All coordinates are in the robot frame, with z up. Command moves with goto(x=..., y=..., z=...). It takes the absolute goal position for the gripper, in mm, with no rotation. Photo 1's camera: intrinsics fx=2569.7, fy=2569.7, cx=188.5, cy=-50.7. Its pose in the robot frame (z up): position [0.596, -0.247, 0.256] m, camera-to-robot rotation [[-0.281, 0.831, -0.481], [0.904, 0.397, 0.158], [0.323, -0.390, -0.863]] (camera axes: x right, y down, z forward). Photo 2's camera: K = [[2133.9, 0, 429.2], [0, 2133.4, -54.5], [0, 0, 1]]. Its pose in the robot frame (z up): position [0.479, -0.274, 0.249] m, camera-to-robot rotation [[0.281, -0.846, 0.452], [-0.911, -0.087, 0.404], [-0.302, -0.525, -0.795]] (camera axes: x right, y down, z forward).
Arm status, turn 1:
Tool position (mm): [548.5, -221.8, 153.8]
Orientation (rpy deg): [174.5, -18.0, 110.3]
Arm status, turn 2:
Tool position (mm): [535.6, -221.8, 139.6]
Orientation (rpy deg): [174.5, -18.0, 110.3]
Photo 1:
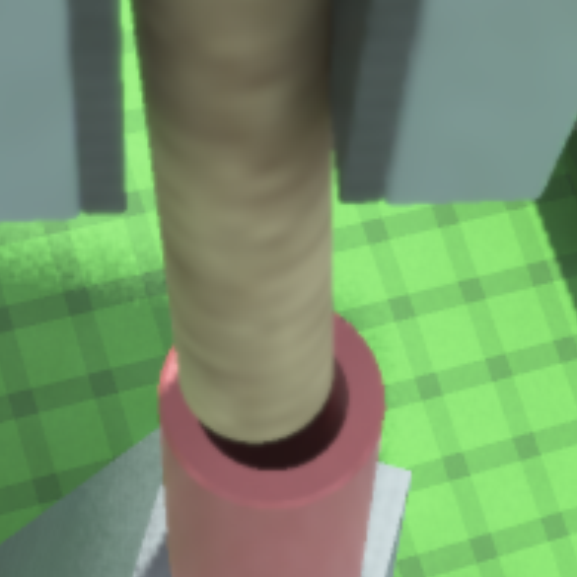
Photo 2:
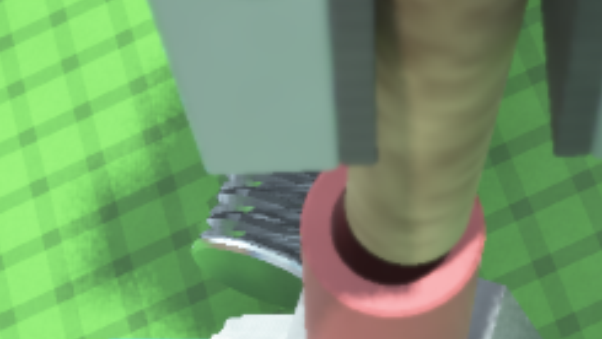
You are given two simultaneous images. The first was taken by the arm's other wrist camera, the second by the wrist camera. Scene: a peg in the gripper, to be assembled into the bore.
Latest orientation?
[174.5, -18.0, 110.3]
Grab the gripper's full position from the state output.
[535.6, -221.8, 139.6]
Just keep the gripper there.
goto(x=535.6, y=-221.8, z=139.6)
